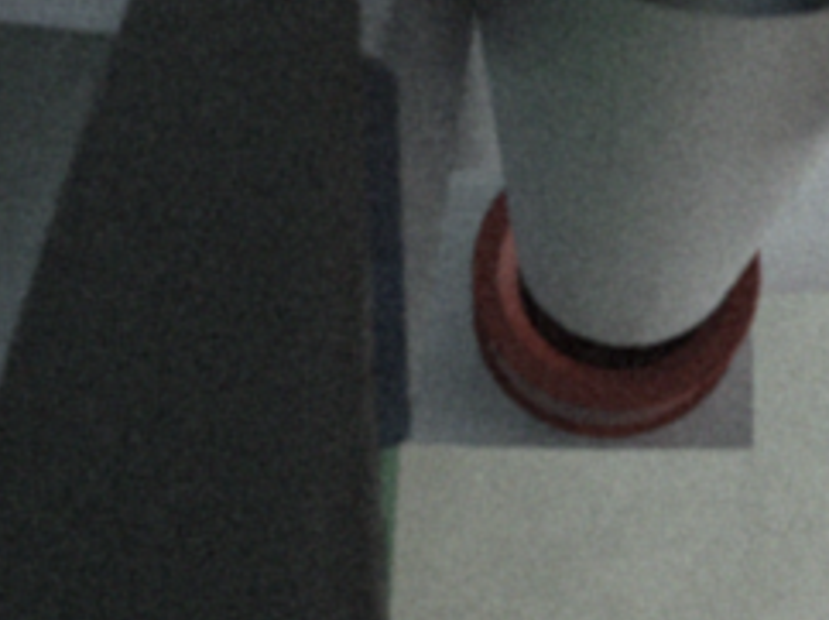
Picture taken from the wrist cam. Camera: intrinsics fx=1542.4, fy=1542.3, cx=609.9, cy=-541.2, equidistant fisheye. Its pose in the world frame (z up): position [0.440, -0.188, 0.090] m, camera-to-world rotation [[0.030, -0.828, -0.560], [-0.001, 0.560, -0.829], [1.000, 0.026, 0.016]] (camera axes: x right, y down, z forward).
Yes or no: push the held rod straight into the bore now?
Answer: Yes. It's lined up and straight, so push it straight in.

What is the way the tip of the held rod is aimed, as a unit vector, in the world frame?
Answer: [-0.96, -0.30, 0.00]

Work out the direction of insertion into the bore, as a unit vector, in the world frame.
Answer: [-0.95, -0.30, 0.00]

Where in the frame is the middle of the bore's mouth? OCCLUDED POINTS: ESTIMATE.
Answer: (616, 272)

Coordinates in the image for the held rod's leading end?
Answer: (627, 239)

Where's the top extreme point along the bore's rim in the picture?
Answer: (616, 177)

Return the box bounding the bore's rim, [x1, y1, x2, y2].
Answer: [515, 177, 717, 368]

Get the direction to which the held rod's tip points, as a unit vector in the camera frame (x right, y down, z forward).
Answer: [-0.03, 0.63, 0.78]

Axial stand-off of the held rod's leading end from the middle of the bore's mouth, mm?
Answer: Can't tell exactly from nearly end-on: probably 10 to 30 mm. A side view would settle it.

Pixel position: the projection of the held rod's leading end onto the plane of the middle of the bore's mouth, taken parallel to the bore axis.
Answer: (619, 274)
